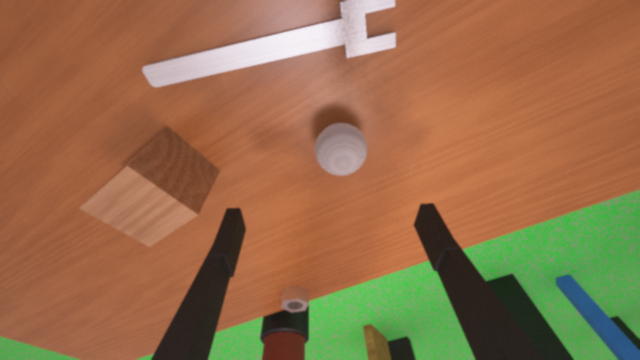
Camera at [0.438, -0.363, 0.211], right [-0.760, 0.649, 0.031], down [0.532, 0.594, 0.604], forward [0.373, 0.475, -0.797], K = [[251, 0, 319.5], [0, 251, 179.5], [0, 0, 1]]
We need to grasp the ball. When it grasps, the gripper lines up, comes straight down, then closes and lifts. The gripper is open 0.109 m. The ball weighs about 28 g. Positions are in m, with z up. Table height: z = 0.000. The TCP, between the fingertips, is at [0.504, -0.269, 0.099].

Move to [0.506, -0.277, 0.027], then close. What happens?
It's held firmly, and lifts cleanly.
